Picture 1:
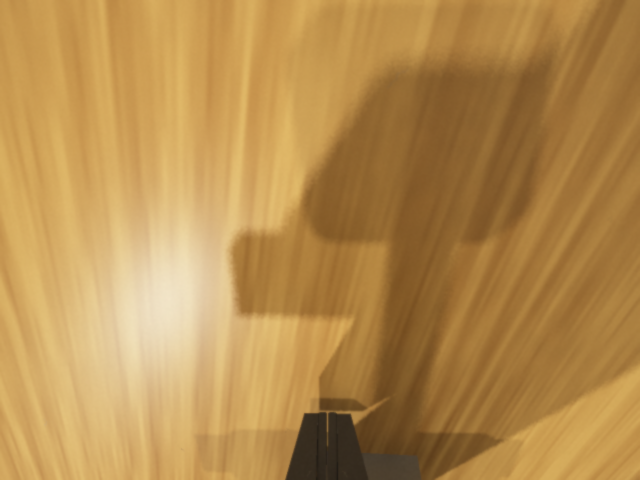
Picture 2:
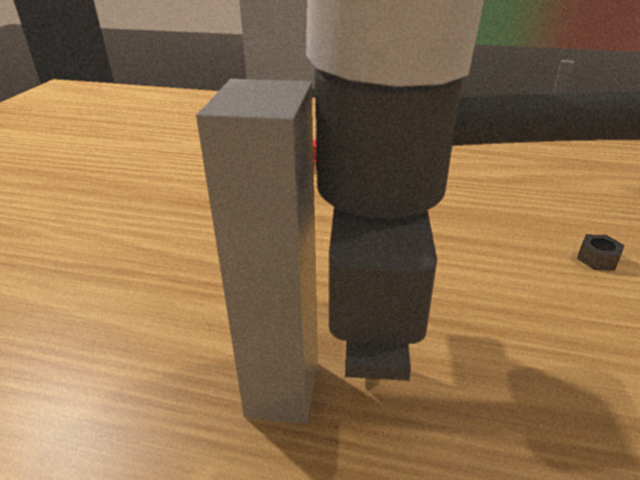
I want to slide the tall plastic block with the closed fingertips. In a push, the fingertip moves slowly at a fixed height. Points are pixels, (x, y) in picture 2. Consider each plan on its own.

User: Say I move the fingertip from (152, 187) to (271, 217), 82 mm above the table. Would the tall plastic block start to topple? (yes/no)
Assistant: yes

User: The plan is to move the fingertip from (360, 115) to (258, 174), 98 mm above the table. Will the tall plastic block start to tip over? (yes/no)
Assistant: yes
